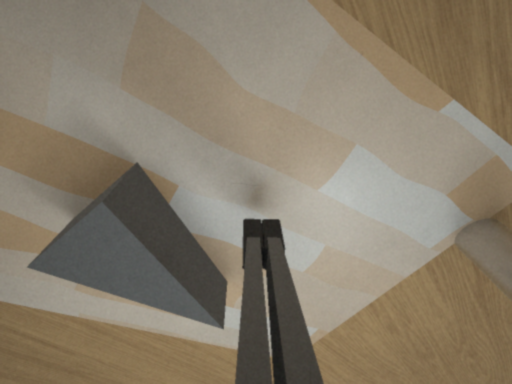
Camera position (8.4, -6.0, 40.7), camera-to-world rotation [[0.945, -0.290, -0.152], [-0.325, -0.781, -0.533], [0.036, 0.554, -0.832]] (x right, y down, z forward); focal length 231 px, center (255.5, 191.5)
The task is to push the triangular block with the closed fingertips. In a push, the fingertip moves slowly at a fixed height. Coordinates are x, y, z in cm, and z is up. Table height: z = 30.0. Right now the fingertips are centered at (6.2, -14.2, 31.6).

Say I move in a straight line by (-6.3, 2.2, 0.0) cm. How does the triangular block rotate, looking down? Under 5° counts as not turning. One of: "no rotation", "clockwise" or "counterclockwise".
counterclockwise

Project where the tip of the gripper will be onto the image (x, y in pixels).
(133, 232)

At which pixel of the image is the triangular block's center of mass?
(143, 250)
